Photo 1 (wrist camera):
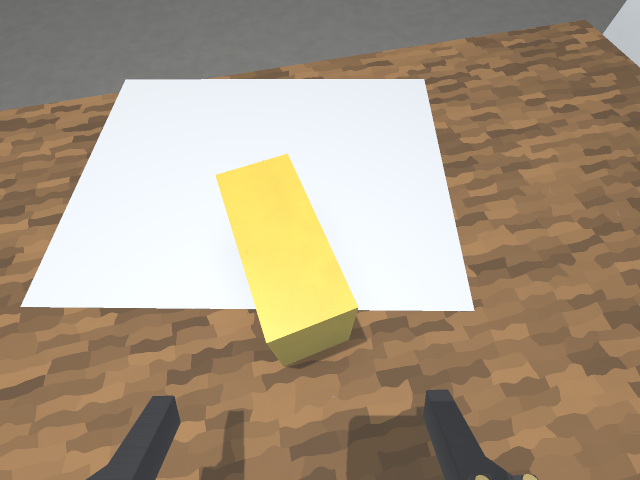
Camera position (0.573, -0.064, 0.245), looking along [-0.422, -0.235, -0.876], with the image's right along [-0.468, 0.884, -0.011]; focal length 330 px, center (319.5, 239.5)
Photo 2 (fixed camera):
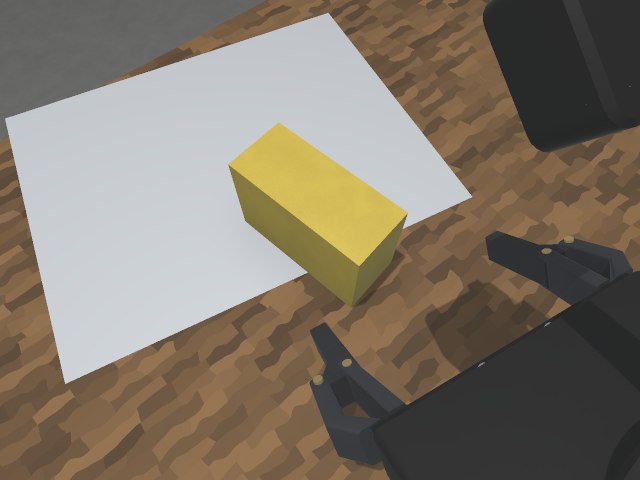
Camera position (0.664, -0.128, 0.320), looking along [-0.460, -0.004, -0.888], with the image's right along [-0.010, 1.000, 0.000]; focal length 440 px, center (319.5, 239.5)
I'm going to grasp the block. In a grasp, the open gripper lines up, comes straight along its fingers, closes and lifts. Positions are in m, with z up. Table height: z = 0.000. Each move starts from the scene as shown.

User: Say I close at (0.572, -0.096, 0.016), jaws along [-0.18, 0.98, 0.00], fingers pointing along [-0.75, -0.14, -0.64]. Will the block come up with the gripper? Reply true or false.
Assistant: false

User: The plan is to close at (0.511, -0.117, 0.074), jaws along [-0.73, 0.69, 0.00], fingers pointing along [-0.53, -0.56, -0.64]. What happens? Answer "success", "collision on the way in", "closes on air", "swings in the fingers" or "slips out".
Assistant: success

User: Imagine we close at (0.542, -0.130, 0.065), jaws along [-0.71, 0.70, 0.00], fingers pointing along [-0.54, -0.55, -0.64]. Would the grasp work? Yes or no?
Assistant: No
